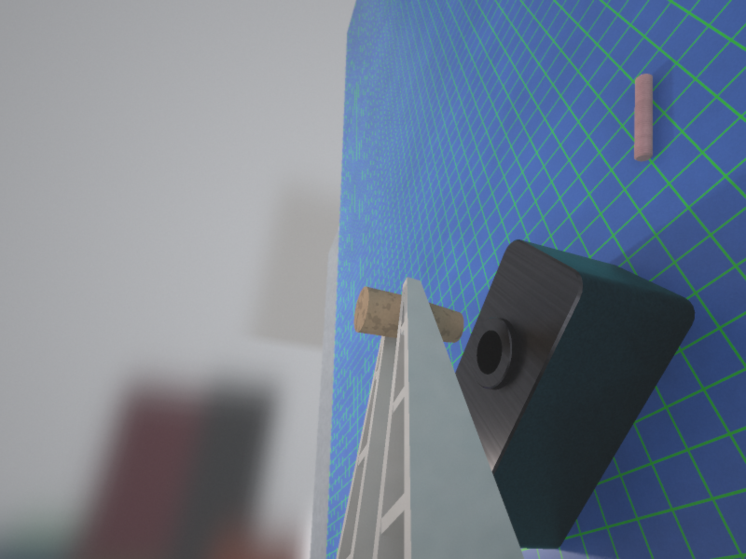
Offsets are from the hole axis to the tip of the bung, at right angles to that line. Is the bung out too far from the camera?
Yes
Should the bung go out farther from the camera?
No
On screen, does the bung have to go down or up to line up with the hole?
Down
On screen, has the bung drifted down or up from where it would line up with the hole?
Up
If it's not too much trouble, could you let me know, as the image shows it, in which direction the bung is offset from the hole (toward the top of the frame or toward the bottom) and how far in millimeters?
Toward the top of the frame, 6.0 mm
